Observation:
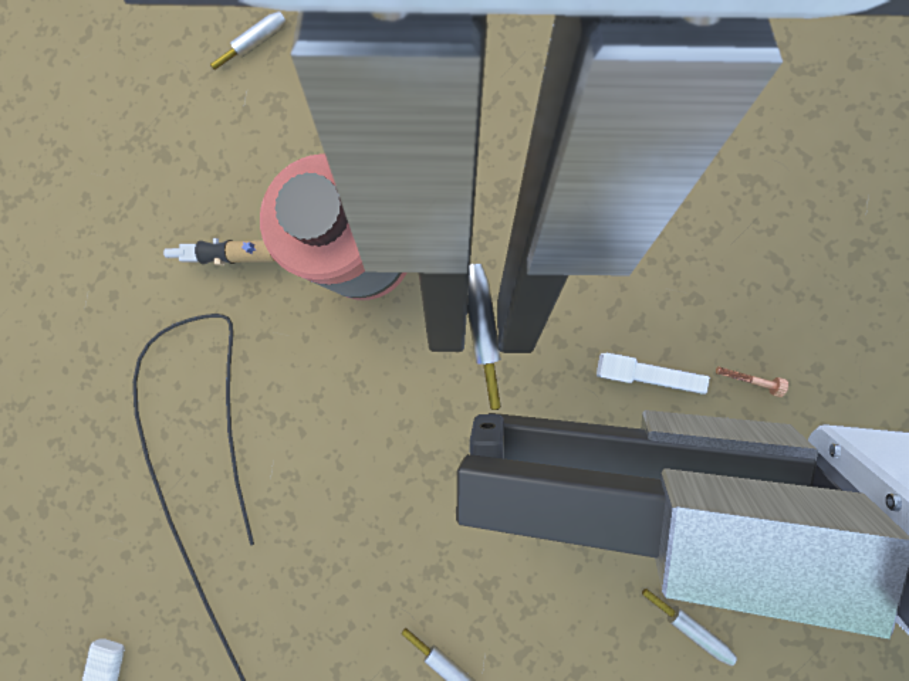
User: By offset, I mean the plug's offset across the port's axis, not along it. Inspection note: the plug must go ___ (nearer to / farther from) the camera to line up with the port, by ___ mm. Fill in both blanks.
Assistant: Farther from, 4 mm
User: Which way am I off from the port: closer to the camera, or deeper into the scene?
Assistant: Closer to the camera.
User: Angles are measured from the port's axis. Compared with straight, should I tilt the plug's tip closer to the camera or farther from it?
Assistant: Farther from the camera.
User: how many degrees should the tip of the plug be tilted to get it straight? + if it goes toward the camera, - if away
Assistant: -6°
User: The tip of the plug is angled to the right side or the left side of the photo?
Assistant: It is angled to the right side.
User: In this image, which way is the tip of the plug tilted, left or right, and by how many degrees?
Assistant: Right, 7 degrees
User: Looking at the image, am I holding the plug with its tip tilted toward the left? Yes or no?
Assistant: No
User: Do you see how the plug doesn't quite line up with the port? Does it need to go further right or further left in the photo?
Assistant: It needs to go further left.
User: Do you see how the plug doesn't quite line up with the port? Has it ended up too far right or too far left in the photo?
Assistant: It's ended up too far right.
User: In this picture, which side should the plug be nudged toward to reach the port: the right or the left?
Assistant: It should be nudged toward the left.
